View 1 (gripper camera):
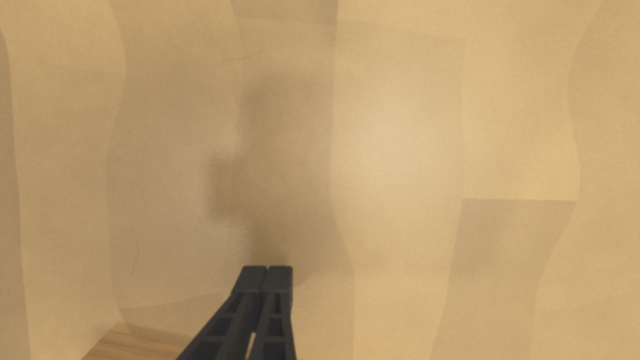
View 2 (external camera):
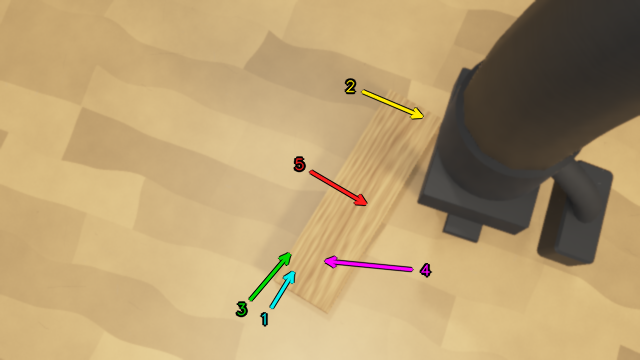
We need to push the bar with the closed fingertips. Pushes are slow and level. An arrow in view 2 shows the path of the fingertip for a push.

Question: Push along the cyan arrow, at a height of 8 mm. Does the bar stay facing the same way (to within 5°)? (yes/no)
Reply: yes
